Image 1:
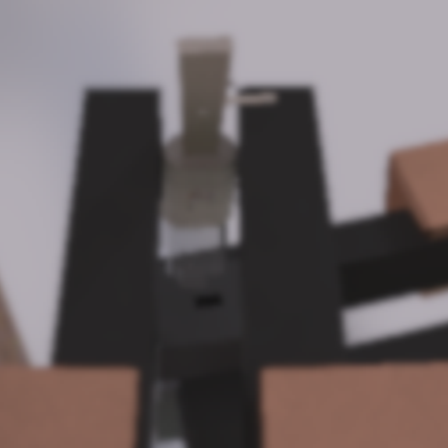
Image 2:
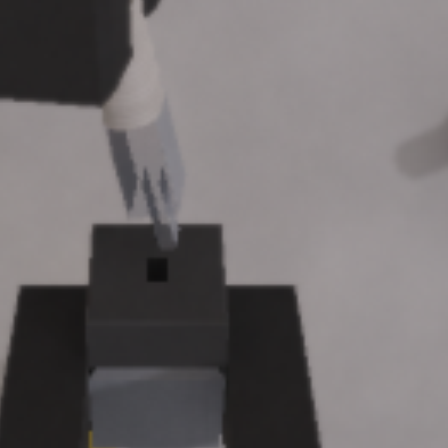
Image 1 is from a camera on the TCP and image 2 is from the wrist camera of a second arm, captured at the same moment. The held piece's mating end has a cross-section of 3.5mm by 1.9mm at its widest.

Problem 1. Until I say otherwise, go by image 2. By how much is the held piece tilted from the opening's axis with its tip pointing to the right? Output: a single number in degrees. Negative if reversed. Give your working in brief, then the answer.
Tip at (169, 239)
10 mm back along its center line: (150, 167)
If it were straight, that would be at (169, 168)
The difference has a component of 19.1 px to the left
At about 9.41 px/mm, that's 19.1 / 9.41 = 2.0 mm
Its rear end leans asin(2.0 / 10) = 12° that way, so its tip points to the right
So: 12

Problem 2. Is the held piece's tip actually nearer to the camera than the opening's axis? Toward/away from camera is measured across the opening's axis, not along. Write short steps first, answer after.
Image 2: tip at (169, 239), opening at (157, 269)
Image 1: tip at (193, 282), opening at (208, 300)
Let g be the gap along the axis, d the offset away from image 2's camera, and s the offset to the right in image 2
s ≈ 1.4 mm
In image 2 it looks 3.4 mm out along the axis: 0.74 g + 0.67 d - 0.01 s = 3.4
In image 1 it looks -2.4 mm across the axis (right is positive): -0.97 d - 0.26 s = -2.4
Solving: g = 2.7 mm, d = 2.1 mm
So: no

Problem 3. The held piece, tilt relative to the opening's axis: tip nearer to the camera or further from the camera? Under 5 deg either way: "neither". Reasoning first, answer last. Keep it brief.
If it were straight, the held piece would be seen about 50° from end-on
It's seen about 53° from end-on
Its rear end leans 53 - 50 = 3° further from the camera, so its tip points nearer to the camera
So: neither
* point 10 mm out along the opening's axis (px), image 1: (212, 250)
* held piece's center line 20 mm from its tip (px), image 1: (197, 198)
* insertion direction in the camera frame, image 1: [0.01, 0.83, 0.56]
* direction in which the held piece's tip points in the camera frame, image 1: [0.03, 0.69, 0.72]
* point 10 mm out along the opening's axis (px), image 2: (156, 200)
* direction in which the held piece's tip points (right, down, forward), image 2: [0.26, 0.78, 0.57]
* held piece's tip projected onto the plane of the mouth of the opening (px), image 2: (169, 257)
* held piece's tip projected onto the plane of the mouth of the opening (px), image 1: (192, 295)

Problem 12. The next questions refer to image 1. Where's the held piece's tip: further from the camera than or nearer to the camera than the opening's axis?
further

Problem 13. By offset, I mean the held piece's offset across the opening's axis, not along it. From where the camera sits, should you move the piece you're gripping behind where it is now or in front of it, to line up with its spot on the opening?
In front
